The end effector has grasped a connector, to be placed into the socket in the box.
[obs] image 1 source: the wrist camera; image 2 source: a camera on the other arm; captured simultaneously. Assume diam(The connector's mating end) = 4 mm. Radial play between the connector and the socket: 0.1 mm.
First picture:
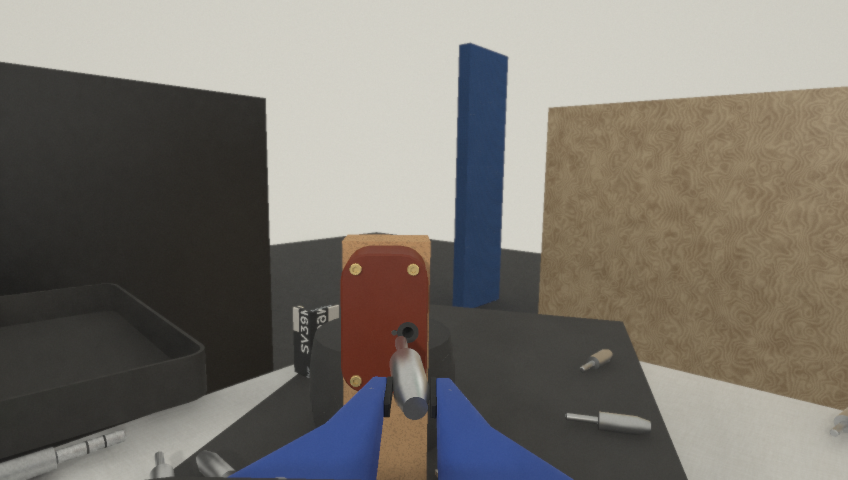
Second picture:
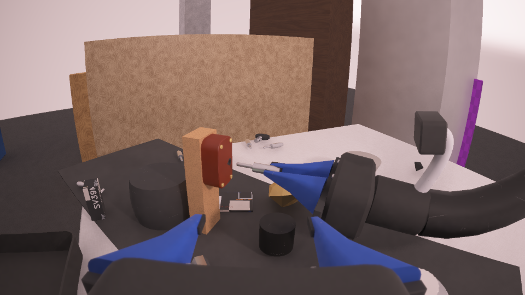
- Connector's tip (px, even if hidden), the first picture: [400, 340]
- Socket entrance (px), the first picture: [407, 332]
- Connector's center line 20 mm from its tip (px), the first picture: [406, 366]
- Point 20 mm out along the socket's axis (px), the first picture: [408, 352]
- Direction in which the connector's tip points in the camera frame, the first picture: [-0.13, -0.19, 0.97]
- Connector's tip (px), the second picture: [236, 163]
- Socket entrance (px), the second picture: [229, 161]
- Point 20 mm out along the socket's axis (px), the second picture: [247, 164]
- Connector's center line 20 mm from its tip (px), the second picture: [255, 167]
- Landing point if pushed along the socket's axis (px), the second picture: [228, 162]
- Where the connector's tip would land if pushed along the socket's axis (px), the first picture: [400, 331]
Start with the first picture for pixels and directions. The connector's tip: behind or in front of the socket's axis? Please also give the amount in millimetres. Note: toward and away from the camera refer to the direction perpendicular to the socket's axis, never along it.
0.3 mm in front
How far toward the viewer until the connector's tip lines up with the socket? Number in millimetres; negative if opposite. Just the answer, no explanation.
-0.3
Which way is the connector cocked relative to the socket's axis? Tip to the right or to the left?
Left
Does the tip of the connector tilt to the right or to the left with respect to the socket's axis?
Left
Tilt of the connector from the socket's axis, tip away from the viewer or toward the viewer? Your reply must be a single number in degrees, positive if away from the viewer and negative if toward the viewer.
-3
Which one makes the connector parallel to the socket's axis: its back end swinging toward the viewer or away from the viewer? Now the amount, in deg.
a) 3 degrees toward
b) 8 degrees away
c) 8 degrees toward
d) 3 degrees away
a
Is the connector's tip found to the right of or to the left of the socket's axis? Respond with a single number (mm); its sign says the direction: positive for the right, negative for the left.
-2.6
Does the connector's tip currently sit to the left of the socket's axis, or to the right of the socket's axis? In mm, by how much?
2.6 mm left
